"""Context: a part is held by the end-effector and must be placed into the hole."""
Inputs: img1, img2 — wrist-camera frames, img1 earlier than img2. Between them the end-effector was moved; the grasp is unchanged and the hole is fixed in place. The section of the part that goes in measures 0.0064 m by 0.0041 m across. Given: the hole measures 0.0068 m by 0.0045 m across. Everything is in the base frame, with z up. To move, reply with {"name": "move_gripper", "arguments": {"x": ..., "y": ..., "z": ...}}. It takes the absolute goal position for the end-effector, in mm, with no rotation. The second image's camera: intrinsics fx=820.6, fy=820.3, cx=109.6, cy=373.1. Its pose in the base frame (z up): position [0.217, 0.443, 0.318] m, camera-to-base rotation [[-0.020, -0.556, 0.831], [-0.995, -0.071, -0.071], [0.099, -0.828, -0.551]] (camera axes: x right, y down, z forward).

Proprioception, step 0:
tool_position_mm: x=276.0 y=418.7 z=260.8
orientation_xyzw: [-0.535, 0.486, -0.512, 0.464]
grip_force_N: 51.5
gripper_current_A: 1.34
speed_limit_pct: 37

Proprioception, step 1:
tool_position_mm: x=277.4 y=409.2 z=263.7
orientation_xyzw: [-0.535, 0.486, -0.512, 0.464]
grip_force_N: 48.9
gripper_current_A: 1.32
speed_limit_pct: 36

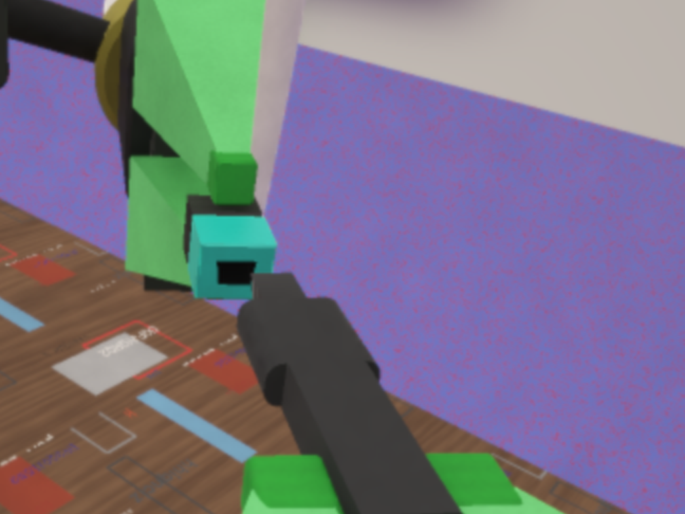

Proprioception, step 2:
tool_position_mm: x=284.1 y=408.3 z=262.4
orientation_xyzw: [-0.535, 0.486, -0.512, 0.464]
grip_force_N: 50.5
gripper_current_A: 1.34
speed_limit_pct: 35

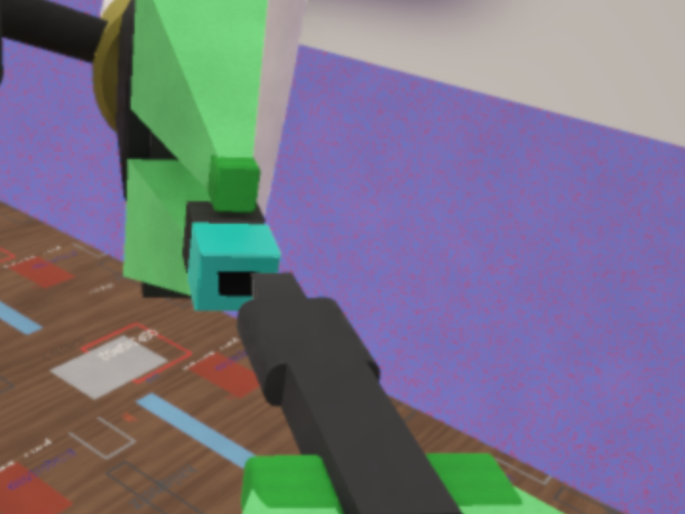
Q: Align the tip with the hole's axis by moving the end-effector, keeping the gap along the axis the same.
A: {"name": "move_gripper", "arguments": {"x": 284.1, "y": 412.3, "z": 260.0}}

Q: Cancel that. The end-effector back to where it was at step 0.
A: {"name": "move_gripper", "arguments": {"x": 276.0, "y": 418.7, "z": 260.8}}

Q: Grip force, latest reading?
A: 50.5 N

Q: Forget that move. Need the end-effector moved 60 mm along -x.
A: {"name": "move_gripper", "arguments": {"x": 224.1, "y": 408.3, "z": 262.4}}
